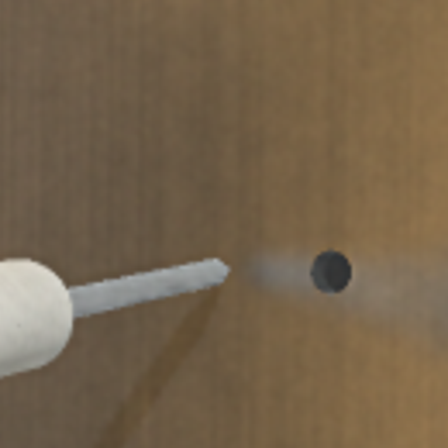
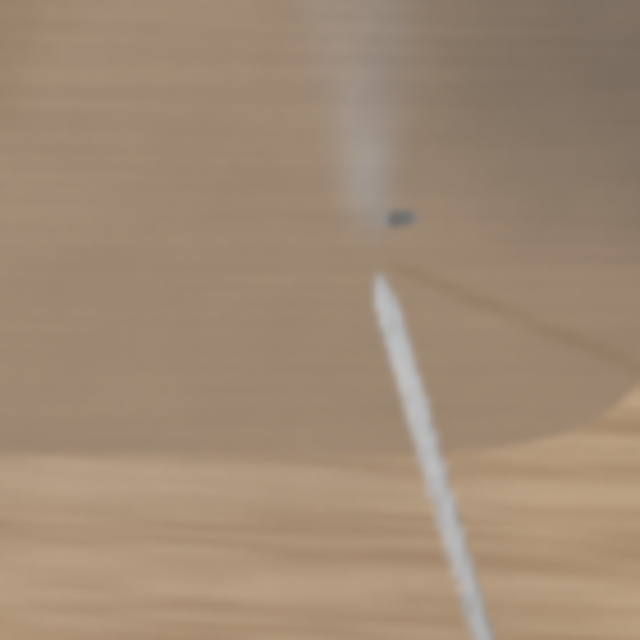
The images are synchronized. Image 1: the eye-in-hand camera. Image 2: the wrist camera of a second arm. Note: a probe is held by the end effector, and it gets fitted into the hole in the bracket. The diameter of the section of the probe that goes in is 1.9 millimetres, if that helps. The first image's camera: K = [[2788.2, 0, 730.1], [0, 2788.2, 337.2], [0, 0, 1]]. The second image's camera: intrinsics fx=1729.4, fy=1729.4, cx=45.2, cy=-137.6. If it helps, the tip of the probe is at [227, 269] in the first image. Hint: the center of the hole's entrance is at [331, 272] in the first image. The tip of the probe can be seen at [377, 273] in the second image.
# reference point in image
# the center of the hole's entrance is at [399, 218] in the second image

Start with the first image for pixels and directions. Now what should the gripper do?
Swing the probe's rear end 4° up in the image and 6° farther from the camera, pivoting on its tip. Move the probe 7.6 mm closer to the camera. Then slide it straight in.

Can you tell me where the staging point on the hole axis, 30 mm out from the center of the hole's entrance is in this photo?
[143, 269]

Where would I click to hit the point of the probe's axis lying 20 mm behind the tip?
[129, 290]

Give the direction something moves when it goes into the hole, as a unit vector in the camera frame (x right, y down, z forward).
[0.26, -0.02, 0.97]

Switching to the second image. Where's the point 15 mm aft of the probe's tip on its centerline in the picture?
[424, 438]

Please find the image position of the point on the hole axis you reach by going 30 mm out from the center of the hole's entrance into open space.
[465, 596]

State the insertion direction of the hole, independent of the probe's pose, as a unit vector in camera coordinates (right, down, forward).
[-0.04, -0.80, 0.60]

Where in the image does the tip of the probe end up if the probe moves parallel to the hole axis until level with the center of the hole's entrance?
[375, 256]

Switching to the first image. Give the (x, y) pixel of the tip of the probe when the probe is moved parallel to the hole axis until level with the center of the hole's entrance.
[236, 269]
